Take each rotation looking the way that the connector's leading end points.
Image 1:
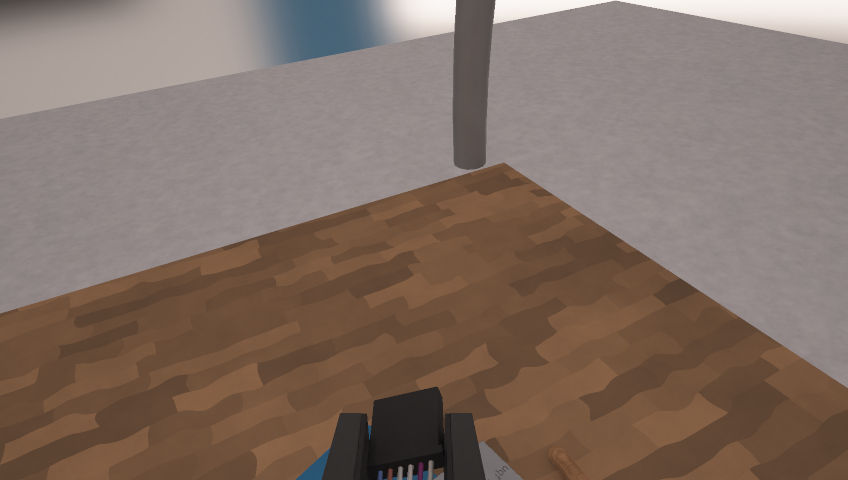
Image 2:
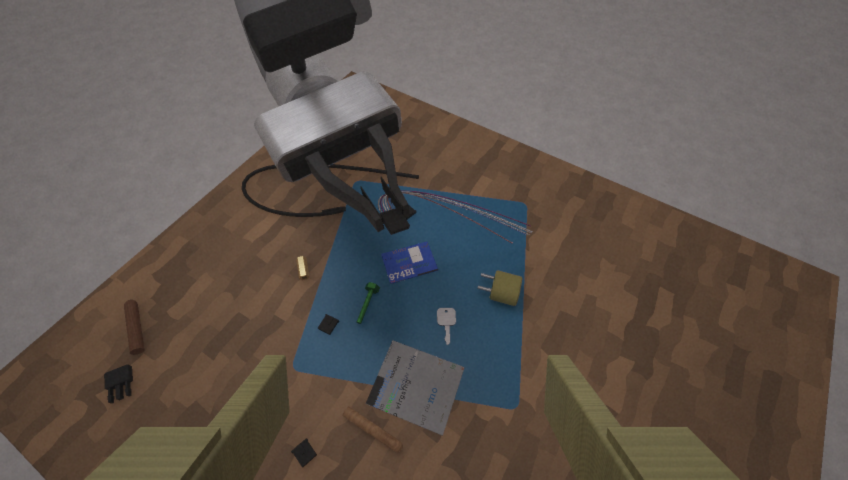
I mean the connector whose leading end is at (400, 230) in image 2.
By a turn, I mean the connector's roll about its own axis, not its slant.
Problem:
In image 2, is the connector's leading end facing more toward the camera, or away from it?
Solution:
toward
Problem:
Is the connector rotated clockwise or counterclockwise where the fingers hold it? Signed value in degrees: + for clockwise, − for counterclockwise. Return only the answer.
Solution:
-18
